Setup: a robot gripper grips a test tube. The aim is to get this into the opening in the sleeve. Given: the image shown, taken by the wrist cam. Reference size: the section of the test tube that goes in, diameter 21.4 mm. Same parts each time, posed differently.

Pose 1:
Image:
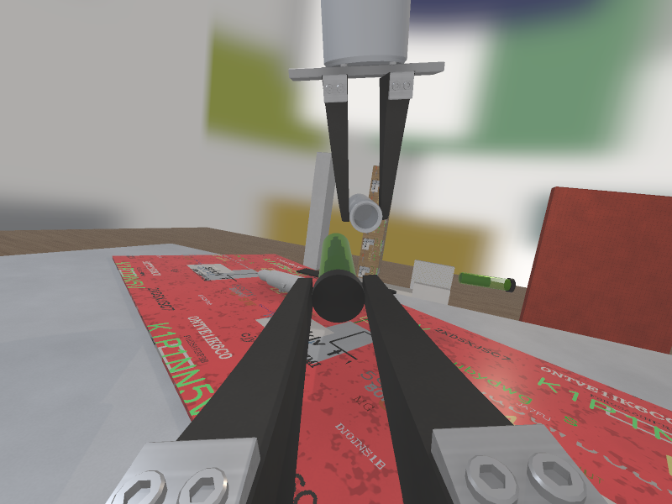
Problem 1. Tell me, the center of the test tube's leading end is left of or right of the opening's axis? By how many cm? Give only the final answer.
left, 2.8 cm
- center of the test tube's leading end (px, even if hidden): [335, 245]
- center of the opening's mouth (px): [366, 217]
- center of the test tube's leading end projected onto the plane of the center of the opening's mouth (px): [335, 235]

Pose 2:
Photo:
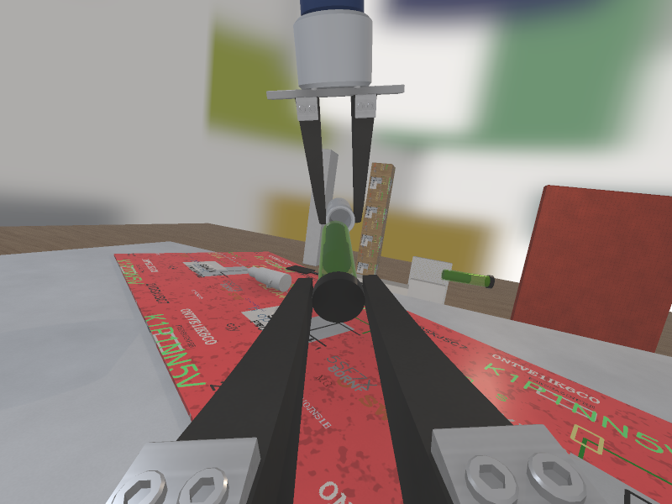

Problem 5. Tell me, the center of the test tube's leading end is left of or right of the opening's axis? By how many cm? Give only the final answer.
left, 0.6 cm
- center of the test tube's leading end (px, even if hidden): [335, 233]
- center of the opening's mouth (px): [340, 220]
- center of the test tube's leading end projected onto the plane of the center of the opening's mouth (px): [334, 217]

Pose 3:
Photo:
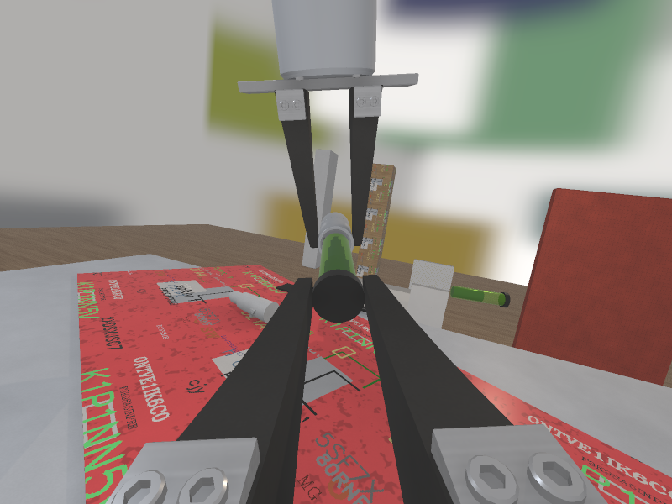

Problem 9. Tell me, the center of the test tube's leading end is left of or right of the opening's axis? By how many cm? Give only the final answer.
0.0 cm
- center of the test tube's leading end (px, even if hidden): [335, 245]
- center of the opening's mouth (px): [335, 244]
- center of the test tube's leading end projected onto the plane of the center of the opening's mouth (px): [335, 244]

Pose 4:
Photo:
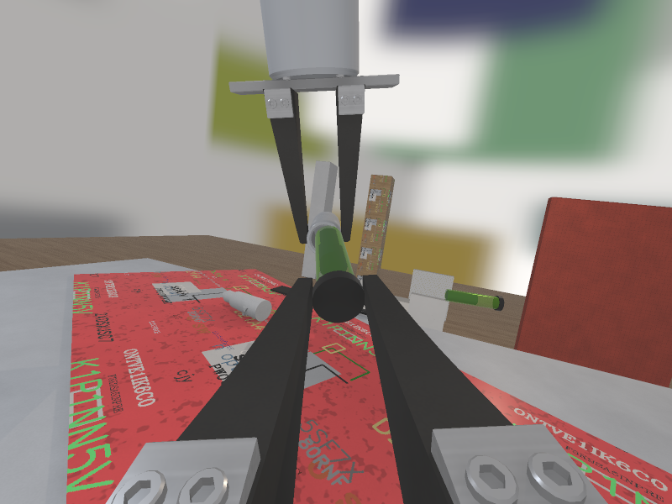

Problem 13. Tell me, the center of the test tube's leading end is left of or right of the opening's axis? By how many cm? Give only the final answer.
right, 0.4 cm
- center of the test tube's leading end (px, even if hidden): [328, 238]
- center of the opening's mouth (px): [324, 239]
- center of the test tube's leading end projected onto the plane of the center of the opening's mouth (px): [328, 235]

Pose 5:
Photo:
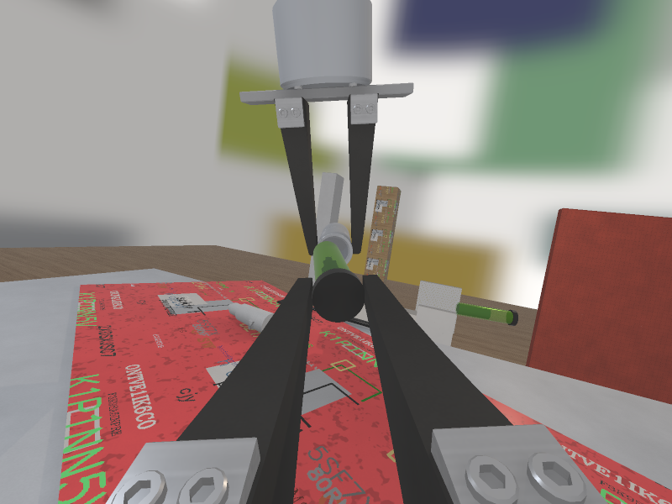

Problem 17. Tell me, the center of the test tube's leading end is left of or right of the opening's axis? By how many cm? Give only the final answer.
left, 0.6 cm
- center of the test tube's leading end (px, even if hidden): [326, 254]
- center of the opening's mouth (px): [334, 251]
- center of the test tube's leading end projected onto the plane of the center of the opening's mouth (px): [326, 253]

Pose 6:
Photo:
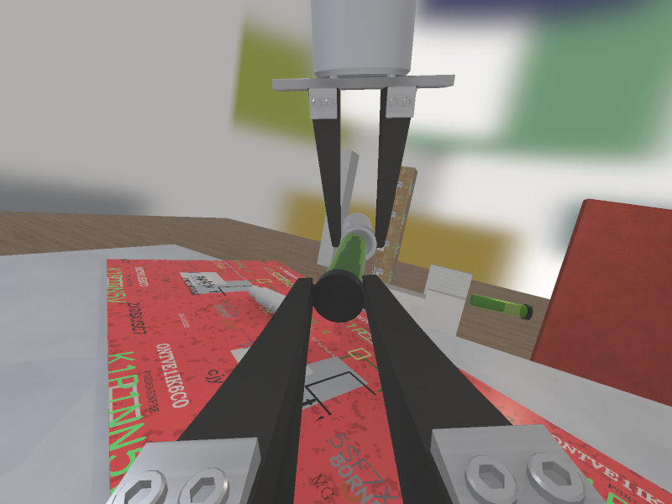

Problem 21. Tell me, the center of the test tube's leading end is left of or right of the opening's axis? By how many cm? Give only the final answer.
left, 0.4 cm
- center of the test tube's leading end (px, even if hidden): [353, 246]
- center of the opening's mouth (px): [358, 245]
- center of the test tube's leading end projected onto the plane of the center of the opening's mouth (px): [353, 244]

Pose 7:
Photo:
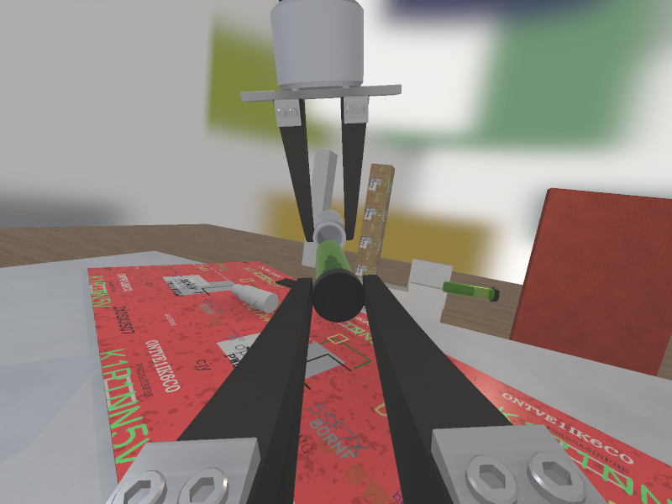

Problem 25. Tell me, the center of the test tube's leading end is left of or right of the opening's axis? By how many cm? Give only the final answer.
0.0 cm
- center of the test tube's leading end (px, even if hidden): [329, 252]
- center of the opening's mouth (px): [329, 238]
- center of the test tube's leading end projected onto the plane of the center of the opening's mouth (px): [329, 243]
